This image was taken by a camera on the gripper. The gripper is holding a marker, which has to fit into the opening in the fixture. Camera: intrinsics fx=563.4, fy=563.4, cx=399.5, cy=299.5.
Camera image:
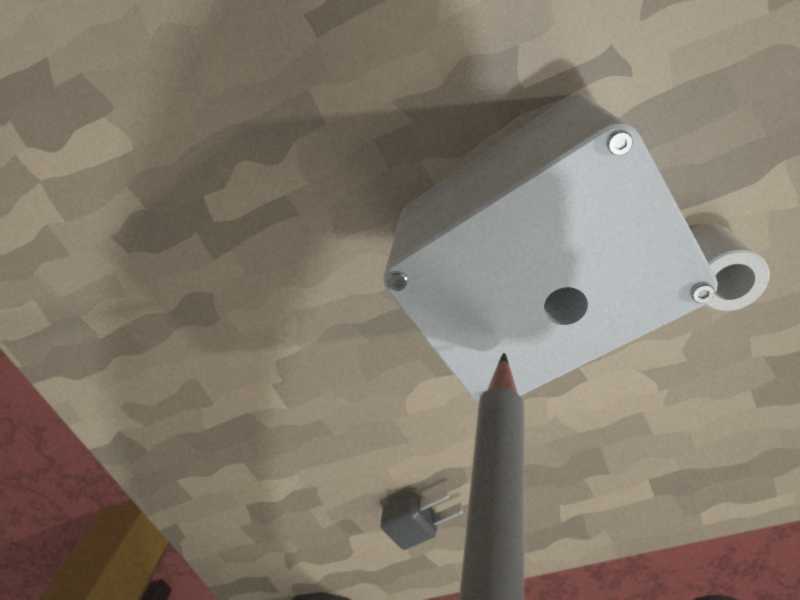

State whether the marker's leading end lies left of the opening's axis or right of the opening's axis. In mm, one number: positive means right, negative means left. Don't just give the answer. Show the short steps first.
Leading end at [504, 354], opening at [565, 306]
Gap along the axis ≈ 7.6 mm
Pushed straight in, it lands at [502, 342]
Its miss has a component of 70.0 px left
Scale that way ≈ 3.16 px/mm
Offset = 70.0 / 3.16 = 22.2 mm
Final answer: -22.2
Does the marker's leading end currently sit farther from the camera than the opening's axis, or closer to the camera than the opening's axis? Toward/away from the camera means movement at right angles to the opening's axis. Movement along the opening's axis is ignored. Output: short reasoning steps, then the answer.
Leading end at [504, 354], opening at [565, 306]
Gap along the axis ≈ 7.6 mm
Pushed straight in, it lands at [502, 342]
Its miss has a component of 21.3 px farther from the camera
Scale that way ≈ 2.67 px/mm
Offset = 21.3 / 2.67 = 8.0 mm
Final answer: farther
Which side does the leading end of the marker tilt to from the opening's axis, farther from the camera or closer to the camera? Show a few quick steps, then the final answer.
If it were straight, the marker would be seen about 33° from end-on
It's seen about 38° from end-on
Its tail end leans 38 - 33 = 5° farther from the camera, so its leading end points closer to the camera
Final answer: closer
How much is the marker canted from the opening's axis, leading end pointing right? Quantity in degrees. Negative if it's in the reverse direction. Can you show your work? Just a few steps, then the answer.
Leading end at [504, 354]
50 mm back along its center line: [497, 480]
If it were straight, that would be at [519, 467]
The difference has a component of 25.0 px left
At about 4.12 px/mm, that's 25.0 / 4.12 = 6.1 mm
Its tail end leans asin(6.1 / 50) = 7° that way, so its leading end points right
Final answer: 7
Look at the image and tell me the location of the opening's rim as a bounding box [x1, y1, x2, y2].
[544, 287, 587, 325]
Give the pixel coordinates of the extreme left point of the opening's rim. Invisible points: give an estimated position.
[544, 311]
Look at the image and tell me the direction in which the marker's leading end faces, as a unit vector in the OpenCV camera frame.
[0.18, -0.54, 0.82]
